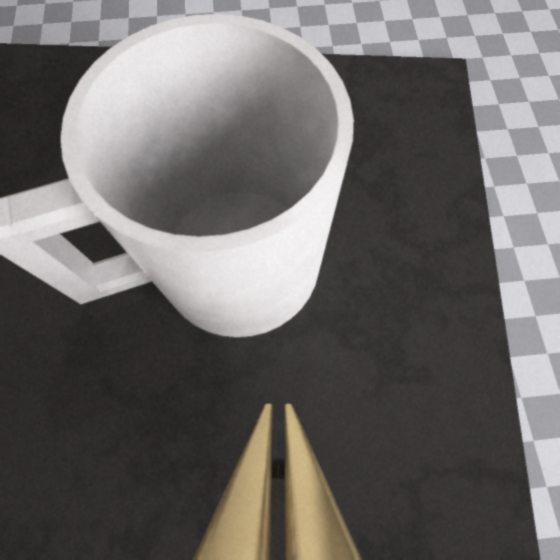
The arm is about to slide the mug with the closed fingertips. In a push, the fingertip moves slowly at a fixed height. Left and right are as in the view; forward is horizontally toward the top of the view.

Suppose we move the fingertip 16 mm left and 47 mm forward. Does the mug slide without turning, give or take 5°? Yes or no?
Yes

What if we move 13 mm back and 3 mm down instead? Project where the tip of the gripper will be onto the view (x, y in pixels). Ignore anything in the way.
(278, 450)
